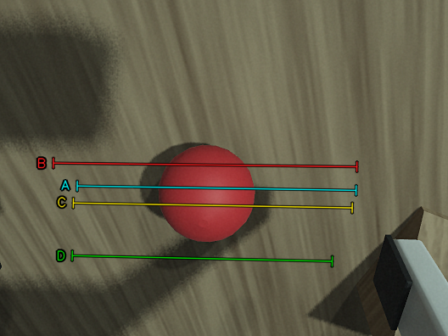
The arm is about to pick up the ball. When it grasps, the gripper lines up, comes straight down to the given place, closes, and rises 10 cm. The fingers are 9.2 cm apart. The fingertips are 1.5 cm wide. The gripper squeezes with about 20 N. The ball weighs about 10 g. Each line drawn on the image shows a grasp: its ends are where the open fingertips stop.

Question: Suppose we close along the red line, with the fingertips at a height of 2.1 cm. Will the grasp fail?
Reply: Yes
